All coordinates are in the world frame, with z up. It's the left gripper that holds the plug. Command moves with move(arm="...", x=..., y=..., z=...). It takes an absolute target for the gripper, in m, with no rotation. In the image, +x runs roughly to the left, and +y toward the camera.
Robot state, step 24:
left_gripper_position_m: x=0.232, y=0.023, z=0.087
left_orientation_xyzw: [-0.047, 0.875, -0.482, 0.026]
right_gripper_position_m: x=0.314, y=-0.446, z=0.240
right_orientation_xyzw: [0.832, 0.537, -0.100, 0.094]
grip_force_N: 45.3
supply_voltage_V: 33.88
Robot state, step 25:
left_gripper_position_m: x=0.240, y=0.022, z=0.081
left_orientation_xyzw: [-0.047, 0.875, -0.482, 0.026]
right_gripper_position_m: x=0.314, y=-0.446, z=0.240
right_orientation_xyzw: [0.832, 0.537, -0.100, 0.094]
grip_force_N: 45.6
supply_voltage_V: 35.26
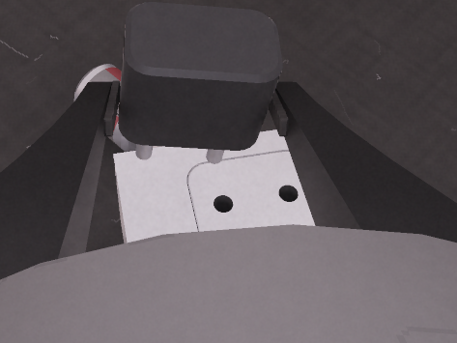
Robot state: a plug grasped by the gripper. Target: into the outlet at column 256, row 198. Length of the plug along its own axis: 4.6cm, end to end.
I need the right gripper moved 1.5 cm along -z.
move(arm="right", x=0.314, y=-0.446, z=0.225)
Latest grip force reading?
45.6 N
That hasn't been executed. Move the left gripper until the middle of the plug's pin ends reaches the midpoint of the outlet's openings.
move(arm="left", x=0.218, y=0.024, z=0.066)
